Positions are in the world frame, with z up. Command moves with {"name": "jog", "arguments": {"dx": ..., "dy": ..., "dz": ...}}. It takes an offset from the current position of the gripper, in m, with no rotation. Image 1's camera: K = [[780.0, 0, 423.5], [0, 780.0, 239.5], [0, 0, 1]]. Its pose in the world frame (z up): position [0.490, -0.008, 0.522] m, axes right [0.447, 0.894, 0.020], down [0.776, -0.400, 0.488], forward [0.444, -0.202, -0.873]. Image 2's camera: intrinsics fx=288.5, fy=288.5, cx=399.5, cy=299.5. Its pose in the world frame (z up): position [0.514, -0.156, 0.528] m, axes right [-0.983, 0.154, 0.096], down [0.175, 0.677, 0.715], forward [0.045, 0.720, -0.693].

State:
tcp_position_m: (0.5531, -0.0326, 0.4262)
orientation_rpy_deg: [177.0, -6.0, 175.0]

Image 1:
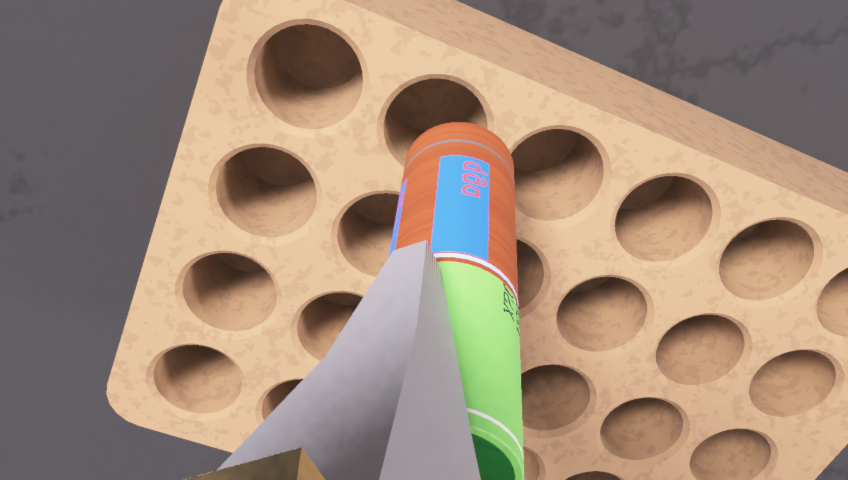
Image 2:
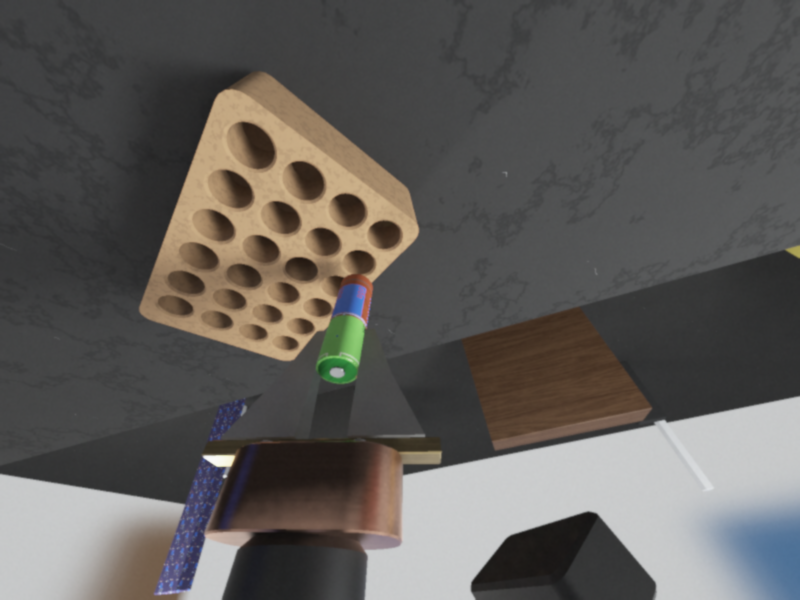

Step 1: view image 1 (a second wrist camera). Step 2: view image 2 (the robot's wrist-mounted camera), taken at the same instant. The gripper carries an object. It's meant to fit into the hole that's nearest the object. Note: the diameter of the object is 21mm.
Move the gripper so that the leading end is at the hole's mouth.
{"name": "jog", "arguments": {"dx": -0.0019, "dy": -0.0034, "dz": -0.0194}}
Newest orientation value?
[177.0, -6.0, 175.0]
